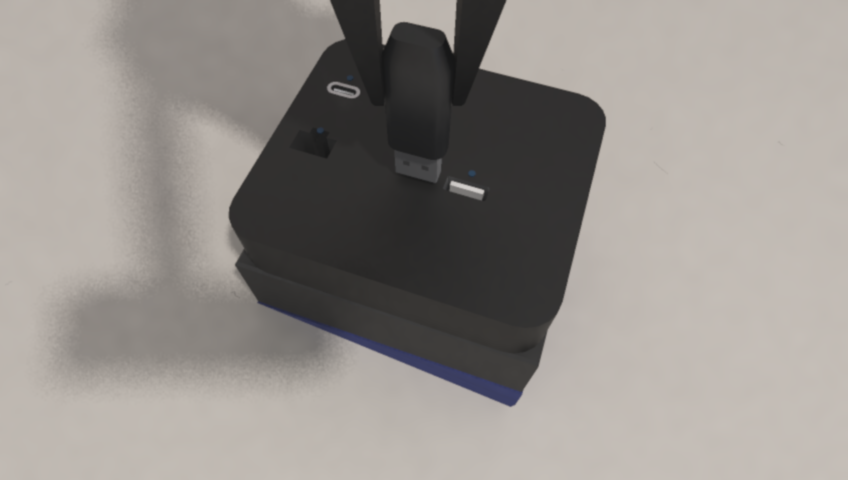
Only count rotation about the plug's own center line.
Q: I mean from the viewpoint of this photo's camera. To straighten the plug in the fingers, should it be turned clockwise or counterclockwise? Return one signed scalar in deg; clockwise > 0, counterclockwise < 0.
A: -18
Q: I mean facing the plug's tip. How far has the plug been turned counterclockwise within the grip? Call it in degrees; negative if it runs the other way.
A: +18
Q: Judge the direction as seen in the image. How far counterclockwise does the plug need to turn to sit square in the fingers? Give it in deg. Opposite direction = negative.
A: +18
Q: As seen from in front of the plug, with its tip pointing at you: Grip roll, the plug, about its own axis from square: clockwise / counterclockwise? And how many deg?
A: counterclockwise, 18°
